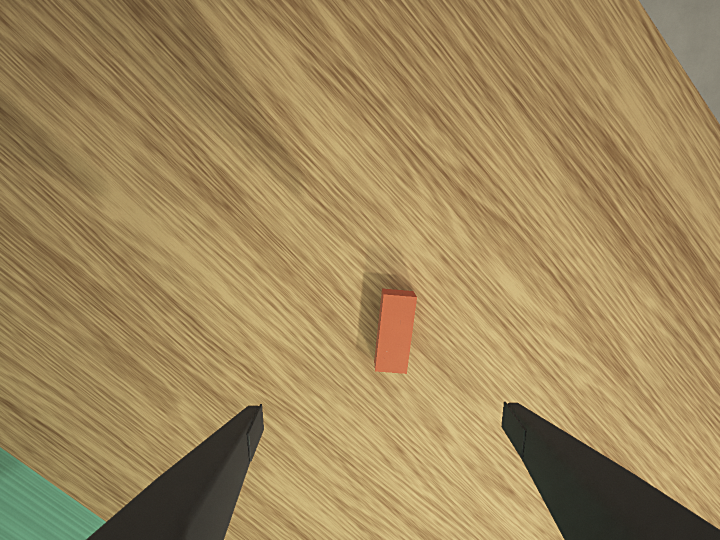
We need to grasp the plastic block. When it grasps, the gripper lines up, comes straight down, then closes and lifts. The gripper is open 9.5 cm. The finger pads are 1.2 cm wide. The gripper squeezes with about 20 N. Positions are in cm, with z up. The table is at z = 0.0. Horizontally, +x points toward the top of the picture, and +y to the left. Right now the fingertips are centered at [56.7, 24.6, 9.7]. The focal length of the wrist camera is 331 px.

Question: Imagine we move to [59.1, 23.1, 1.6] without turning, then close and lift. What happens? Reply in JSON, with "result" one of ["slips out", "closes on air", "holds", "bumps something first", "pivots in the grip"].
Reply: {"result": "closes on air"}

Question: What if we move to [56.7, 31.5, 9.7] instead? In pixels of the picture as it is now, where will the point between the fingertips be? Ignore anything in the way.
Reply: [207, 416]

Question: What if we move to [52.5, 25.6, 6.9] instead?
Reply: [357, 454]
